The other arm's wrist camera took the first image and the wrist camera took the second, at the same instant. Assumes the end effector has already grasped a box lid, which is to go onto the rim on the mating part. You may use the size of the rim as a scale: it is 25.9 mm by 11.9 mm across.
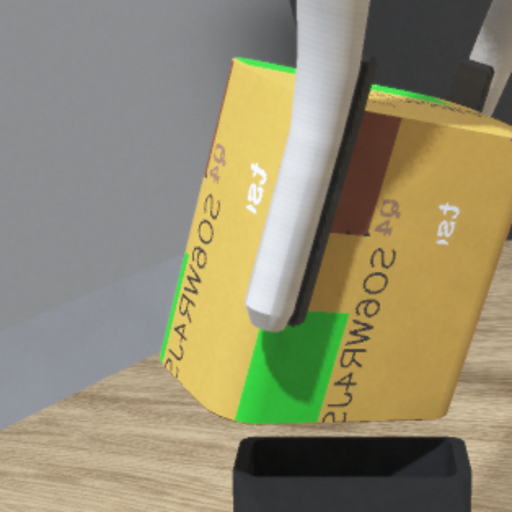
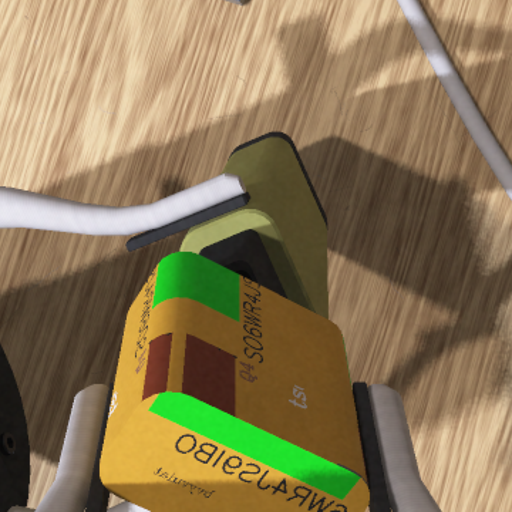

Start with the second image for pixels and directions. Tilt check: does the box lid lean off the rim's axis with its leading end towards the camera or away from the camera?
Towards
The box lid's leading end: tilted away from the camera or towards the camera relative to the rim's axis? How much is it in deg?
Towards, 14 degrees
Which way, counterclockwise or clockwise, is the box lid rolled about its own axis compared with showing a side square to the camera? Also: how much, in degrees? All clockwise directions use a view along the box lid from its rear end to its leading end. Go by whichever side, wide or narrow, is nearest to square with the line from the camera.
Clockwise, 30 degrees
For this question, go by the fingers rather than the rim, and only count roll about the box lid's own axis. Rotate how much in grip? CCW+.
+30°
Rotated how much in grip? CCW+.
-30°
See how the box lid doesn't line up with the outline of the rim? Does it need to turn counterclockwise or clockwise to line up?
clockwise
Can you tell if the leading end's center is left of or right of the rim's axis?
Left
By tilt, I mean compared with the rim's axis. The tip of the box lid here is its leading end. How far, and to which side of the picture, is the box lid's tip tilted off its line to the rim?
8° to the left
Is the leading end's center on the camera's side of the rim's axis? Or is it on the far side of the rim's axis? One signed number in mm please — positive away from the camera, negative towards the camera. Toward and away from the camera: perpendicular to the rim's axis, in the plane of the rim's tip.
-4.6
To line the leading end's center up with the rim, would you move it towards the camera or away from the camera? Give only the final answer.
Away
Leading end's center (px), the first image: [308, 385]
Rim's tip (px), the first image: [352, 457]
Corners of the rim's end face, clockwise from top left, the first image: [241, 436], [463, 436], [474, 479], [230, 479]
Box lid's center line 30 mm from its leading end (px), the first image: [384, 123]
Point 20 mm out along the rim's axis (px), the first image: [352, 283]
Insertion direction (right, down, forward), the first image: [0.00, 0.96, 0.29]
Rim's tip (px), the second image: [245, 342]
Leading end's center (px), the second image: [236, 330]
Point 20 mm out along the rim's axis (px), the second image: [234, 393]
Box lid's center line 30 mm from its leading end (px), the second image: [235, 471]
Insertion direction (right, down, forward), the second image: [0.08, -0.14, 0.99]
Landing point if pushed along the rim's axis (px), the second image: [240, 313]
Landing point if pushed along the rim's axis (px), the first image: [309, 452]
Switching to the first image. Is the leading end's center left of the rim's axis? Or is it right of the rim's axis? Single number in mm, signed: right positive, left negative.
-4.8
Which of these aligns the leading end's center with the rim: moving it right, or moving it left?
Right
